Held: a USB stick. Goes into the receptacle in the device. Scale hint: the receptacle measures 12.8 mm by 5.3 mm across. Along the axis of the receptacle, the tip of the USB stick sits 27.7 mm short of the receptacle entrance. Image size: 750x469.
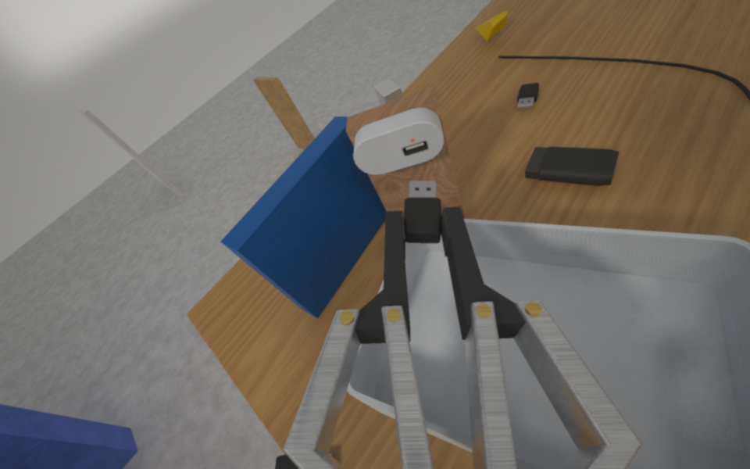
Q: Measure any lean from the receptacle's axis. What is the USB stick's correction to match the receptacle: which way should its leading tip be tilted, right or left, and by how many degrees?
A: Left, 6 degrees

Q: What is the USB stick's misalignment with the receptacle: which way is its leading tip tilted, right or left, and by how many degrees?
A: Right, 6 degrees

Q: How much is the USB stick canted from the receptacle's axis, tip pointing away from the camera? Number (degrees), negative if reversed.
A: -1

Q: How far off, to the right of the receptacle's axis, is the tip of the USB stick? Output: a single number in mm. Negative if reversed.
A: 1.2

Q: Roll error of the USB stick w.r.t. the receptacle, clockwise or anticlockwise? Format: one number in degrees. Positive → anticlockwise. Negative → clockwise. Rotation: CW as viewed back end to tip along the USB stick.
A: -16

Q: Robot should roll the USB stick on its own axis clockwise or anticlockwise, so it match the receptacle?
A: anticlockwise
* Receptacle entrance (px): (415, 148)
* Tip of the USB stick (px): (422, 184)
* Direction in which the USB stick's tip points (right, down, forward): [0.10, -0.79, 0.61]
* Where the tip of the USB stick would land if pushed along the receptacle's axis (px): (417, 148)
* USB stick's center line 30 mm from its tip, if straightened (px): (429, 232)
